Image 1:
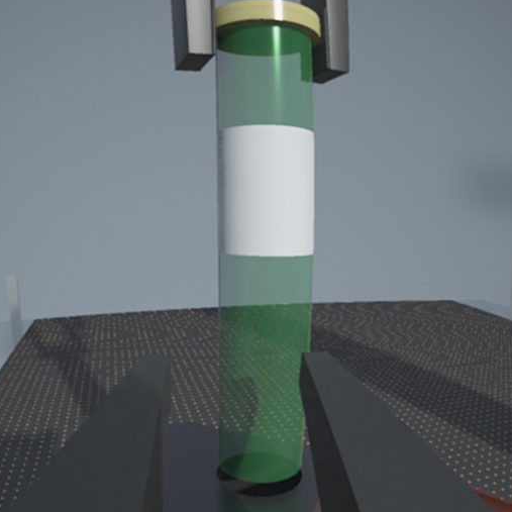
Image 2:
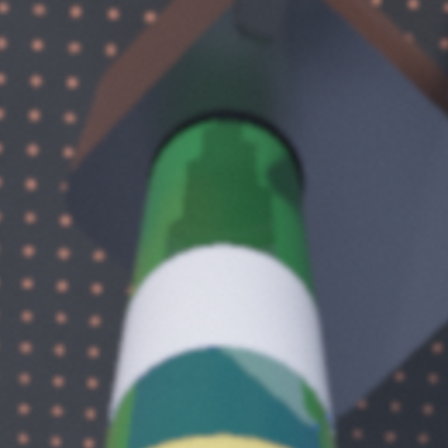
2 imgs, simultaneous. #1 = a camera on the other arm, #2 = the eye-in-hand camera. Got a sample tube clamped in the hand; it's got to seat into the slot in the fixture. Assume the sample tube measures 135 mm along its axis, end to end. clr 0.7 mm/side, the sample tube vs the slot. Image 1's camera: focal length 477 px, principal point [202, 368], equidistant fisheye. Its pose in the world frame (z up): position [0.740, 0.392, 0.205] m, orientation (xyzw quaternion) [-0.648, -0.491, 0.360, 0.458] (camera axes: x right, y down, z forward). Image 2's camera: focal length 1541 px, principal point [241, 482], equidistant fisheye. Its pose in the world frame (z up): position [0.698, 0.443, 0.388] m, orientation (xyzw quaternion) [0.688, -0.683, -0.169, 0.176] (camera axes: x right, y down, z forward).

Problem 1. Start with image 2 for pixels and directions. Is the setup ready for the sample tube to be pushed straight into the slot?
Yes. It's lined up and straight, so push it straight in.
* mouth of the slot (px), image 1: [259, 472]
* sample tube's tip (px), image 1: [260, 463]
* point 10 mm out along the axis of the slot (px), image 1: [260, 445]
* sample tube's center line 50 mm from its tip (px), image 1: [264, 310]
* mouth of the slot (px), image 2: [226, 184]
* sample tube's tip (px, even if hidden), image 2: [224, 192]
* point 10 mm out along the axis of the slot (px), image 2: [226, 201]
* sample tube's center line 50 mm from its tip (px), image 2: [223, 294]
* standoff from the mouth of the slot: 3 mm
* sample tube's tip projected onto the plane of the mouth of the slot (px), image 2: [224, 186]
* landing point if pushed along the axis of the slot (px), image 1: [259, 472]
